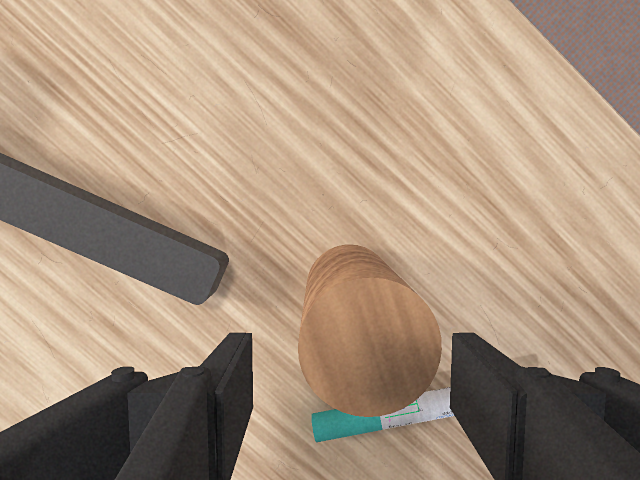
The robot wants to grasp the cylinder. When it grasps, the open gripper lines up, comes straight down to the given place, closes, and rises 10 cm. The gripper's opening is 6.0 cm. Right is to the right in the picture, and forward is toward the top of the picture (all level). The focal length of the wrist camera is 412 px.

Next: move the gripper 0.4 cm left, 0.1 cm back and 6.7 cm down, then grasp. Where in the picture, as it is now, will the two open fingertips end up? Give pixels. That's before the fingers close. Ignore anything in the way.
[267, 313] and [396, 313]

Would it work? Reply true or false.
false

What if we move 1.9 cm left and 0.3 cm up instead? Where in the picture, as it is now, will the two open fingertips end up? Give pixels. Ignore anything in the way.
[187, 374] and [389, 374]

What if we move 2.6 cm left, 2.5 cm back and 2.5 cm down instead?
[193, 408] and [356, 408]
